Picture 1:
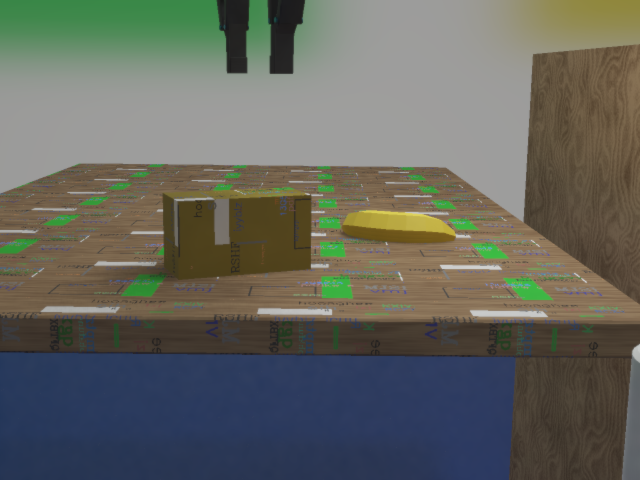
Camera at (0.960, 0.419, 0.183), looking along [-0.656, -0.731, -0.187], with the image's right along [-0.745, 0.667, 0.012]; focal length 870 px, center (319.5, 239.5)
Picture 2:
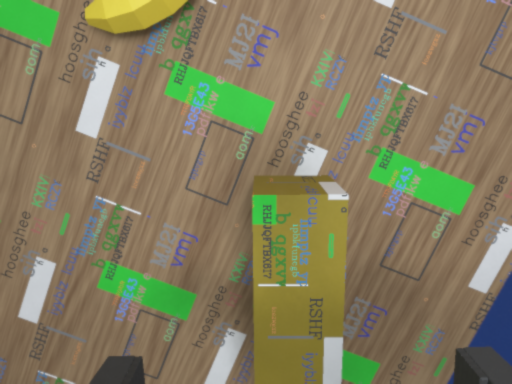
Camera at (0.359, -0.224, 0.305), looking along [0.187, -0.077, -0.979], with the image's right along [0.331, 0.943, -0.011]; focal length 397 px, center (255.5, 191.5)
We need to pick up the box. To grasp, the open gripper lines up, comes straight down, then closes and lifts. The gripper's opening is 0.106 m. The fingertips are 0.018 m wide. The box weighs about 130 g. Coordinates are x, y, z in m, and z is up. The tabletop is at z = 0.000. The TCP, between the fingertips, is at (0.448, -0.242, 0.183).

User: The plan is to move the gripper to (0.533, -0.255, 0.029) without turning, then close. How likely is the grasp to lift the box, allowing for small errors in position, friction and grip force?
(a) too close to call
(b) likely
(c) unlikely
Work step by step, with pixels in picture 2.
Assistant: Open fingertips: (228, 343) and (366, 339)
Their height above the table: 0.029 m
Way in: clear.
The fingers overlap it by 0.043 m from their tips.
Width at the pads: 0.057 m
Once gripped, the pads press on it head-on.
Weight: about 130 g
Center of mass: (294, 271), 0.061 m horizontally from the middle of where it's gripped
The pads can hold that.
Answer: b

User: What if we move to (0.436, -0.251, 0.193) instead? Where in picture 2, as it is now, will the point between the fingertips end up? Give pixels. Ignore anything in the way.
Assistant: (262, 371)

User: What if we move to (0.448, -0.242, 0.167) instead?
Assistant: (294, 346)

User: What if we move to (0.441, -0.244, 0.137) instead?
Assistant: (280, 297)
